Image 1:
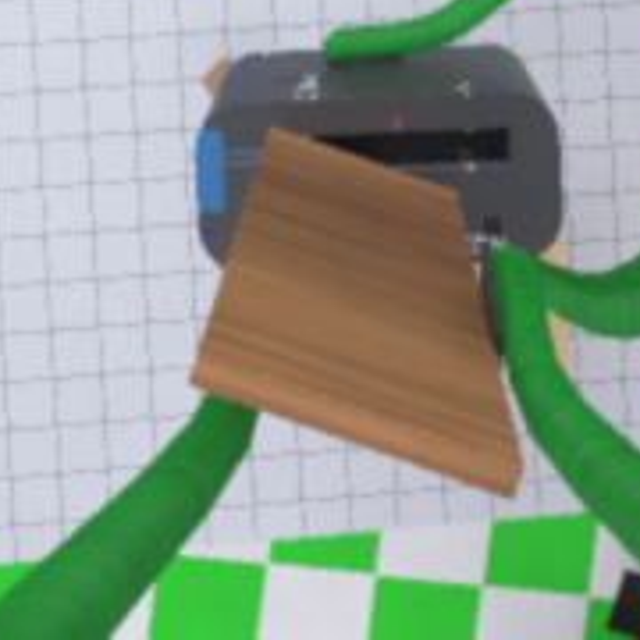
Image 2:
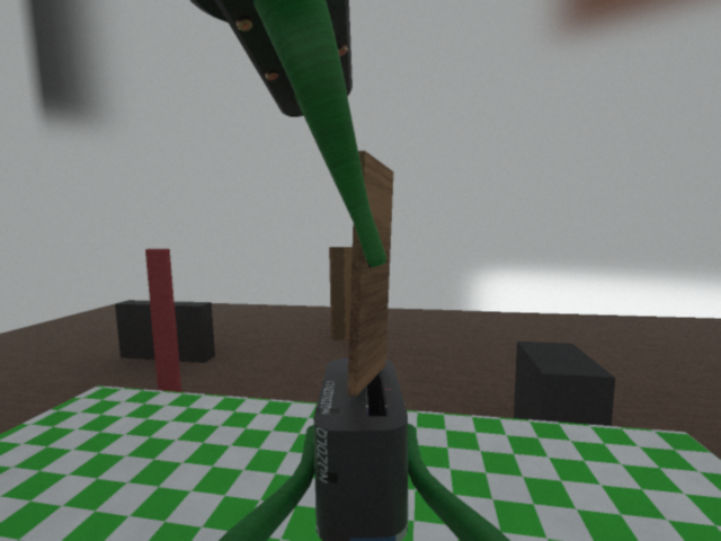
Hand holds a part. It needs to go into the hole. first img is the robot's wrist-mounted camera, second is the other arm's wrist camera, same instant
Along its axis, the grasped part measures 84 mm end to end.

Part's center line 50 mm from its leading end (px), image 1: (357, 285)

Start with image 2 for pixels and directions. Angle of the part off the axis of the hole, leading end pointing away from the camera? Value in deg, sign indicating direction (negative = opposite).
0

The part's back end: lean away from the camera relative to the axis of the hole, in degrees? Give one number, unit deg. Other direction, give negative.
0
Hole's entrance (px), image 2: (375, 391)
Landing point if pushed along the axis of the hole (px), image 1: (360, 164)
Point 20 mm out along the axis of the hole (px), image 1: (411, 193)
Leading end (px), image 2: (368, 379)

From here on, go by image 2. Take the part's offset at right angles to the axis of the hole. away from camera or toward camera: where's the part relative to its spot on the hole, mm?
away from camera, 8.1 mm

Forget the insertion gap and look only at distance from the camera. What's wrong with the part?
Too far from the camera.

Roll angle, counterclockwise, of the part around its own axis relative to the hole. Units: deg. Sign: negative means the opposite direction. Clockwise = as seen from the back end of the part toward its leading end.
-22

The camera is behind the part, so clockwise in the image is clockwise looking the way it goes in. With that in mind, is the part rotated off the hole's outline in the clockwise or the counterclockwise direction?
It's rotated off in the clockwise direction.

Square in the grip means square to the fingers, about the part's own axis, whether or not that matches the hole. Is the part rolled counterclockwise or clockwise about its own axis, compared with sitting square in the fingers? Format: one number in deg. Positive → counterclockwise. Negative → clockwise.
-22
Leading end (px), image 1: (360, 167)
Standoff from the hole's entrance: 1.4 mm
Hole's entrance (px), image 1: (405, 150)
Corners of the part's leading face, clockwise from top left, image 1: (270, 125), (456, 190), (449, 209), (264, 144)
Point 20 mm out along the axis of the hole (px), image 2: (374, 338)

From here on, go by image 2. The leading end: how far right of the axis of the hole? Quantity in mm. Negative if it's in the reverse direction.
-2.4

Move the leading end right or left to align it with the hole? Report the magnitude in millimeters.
Right, 2.4 mm
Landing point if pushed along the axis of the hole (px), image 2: (368, 382)

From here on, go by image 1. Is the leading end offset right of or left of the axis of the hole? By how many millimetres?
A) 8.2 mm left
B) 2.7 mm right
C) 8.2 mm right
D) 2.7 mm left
A

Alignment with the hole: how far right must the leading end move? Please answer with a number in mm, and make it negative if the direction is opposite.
+8.2
